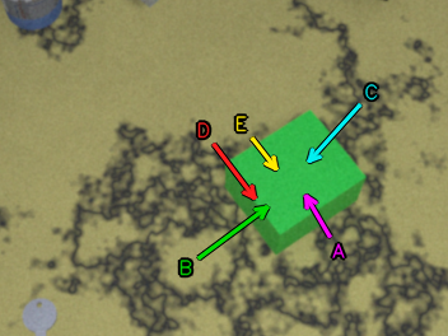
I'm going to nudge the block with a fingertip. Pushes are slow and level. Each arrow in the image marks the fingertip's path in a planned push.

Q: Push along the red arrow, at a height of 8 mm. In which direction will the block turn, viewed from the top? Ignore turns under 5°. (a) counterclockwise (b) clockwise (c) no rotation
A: a

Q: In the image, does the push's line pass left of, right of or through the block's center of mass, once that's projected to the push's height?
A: Left of it

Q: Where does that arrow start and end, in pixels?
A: From (214, 144) to (254, 197)
